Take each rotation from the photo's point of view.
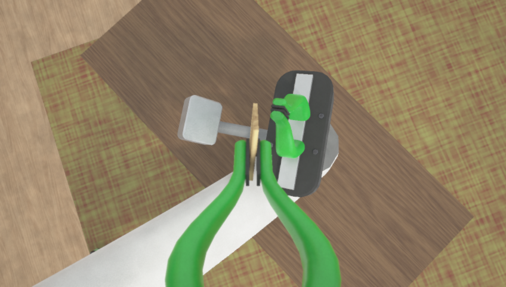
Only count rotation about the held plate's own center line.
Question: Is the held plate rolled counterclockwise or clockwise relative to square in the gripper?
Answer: Clockwise
